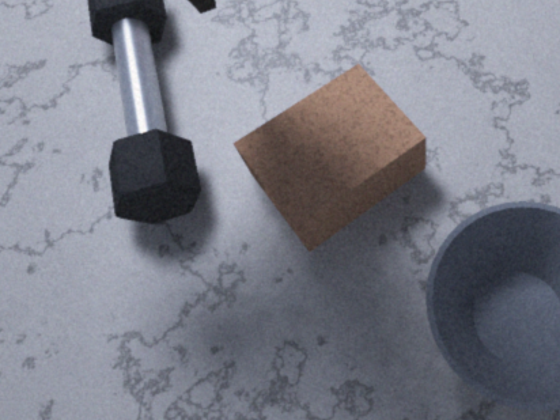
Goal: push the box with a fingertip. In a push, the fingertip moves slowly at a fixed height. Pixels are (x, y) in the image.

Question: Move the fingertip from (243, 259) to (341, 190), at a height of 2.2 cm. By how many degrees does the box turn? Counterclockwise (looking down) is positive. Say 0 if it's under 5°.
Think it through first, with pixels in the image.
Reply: In the image, it goes mostly right.
The center of mass is at (334, 156).
The push's line passes below the center of mass.
Pushing right, below the center of mass, turns it counterclockwise.
Answer: 19
